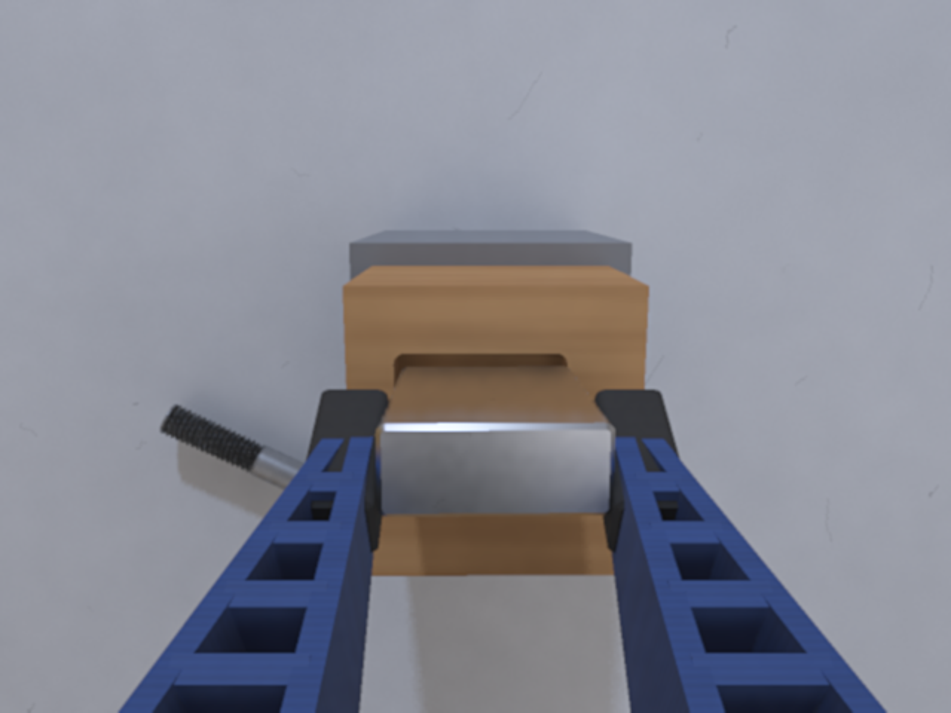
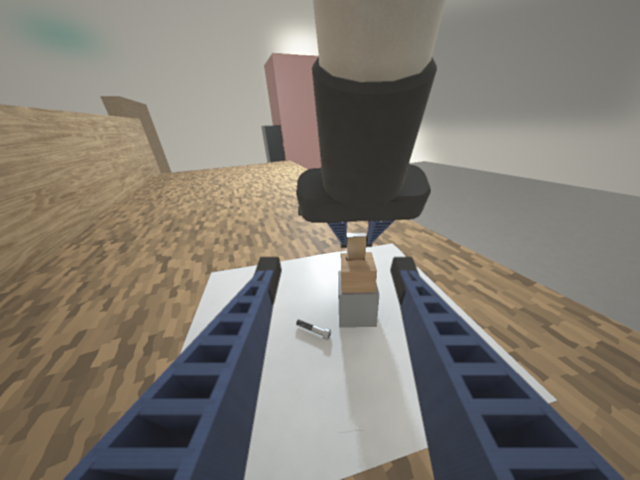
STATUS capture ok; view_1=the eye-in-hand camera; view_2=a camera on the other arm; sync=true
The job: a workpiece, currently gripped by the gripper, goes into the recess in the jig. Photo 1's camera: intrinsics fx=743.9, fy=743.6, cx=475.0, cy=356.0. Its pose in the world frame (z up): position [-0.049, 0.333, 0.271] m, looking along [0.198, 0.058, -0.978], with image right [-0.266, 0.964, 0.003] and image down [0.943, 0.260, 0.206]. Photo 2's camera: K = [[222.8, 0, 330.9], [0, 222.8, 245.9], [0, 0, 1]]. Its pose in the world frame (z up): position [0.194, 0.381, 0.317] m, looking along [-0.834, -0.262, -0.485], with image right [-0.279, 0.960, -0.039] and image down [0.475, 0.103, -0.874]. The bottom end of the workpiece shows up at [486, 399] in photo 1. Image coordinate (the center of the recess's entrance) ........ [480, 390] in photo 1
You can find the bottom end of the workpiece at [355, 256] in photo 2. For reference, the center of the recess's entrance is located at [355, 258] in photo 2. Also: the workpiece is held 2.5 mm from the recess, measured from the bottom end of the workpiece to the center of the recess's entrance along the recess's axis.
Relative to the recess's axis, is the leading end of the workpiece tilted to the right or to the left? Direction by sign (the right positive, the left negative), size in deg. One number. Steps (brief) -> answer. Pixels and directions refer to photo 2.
Leading end at [355, 256]
20 mm back along its center line: [356, 241]
If it were straight, that would be at [356, 241]
The difference has a component of 0.2 px to the right
At about 0.89 px/mm, that's 0.2 / 0.89 = 0.2 mm
Its tail end leans asin(0.2 / 20) = 1° that way, so its leading end points to the left
=> -1
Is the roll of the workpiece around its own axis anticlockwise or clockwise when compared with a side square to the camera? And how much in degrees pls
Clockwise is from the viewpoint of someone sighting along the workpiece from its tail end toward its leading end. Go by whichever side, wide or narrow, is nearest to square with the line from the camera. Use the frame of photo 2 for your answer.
Anticlockwise, 6 degrees
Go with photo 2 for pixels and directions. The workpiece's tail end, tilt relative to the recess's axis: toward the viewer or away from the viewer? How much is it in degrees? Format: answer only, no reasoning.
Away, 2 degrees
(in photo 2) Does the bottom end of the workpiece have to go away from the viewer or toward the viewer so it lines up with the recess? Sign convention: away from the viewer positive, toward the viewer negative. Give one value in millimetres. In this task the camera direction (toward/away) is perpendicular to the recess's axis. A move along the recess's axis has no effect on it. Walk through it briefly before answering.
Photo 2: leading end at [355, 256], recess at [355, 258]
Photo 1: leading end at [486, 399], recess at [480, 390]
Let g be the gap along the axis, d the offset away from photo 2's camera, and s the offset to the right in photo 2
s ≈ 0.8 mm
In photo 2 it looks 1.8 mm out along the axis: 0.85 g + 0.53 d = 1.8
In photo 1 it looks 1.2 mm out along the axis: 0.25 g - 0.96 d + 0.12 s = 1.2
Solving: g = 2.4 mm, d = -0.5 mm
=> 0.5
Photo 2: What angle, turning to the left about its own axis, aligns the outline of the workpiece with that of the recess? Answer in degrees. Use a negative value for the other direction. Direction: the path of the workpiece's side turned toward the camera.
0
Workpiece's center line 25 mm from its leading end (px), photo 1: [494, 460]
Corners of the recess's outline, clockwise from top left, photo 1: [393, 353], [567, 353], [565, 426], [394, 426]
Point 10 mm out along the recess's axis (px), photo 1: [481, 411]
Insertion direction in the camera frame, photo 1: [0.00, -0.21, 0.98]
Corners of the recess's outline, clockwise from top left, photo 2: [345, 256], [364, 256], [365, 260], [345, 260]
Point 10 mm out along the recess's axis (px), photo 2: [355, 251]
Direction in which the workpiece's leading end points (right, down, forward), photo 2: [0.03, 0.89, 0.46]
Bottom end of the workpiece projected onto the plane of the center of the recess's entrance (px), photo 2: [355, 258]
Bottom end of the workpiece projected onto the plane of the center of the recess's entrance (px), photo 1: [485, 394]
